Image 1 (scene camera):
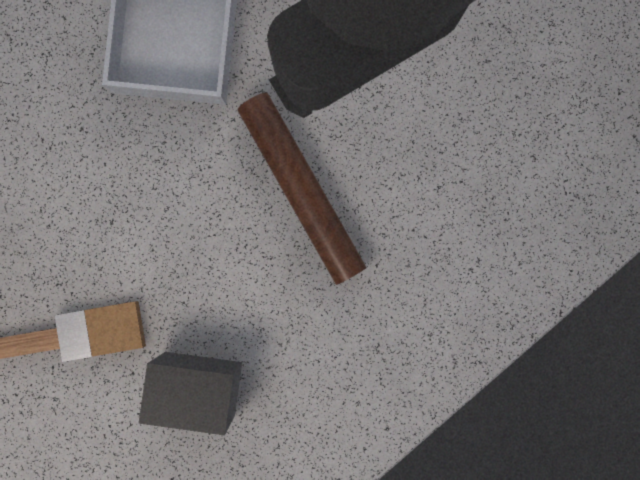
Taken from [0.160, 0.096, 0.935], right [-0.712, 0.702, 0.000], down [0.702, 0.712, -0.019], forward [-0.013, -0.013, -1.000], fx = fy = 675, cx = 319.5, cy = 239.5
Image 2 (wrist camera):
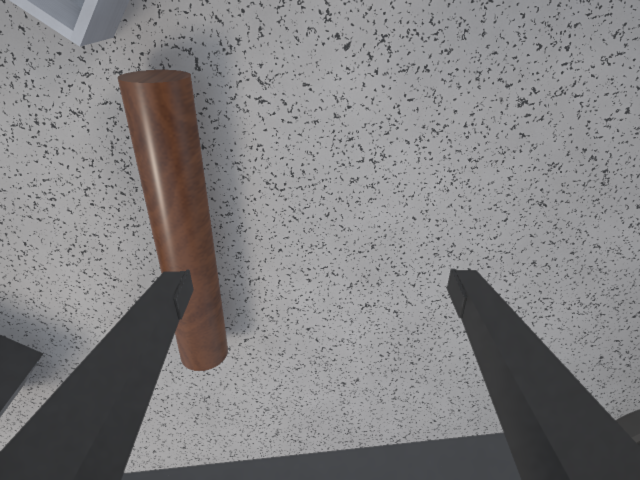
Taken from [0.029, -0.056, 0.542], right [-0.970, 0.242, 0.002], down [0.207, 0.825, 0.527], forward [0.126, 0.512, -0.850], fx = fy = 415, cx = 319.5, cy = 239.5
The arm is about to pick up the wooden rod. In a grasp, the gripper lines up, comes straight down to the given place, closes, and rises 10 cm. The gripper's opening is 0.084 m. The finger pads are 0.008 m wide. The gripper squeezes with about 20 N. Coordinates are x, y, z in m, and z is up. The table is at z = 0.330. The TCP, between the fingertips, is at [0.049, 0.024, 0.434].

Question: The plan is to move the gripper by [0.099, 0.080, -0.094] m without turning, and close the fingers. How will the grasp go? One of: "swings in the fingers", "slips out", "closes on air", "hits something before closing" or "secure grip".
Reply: secure grip
